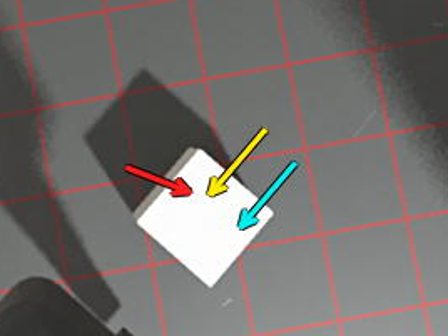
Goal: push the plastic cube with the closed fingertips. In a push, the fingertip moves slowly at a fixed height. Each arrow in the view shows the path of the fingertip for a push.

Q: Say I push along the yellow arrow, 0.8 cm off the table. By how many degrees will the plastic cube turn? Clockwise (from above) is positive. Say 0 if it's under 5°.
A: 0
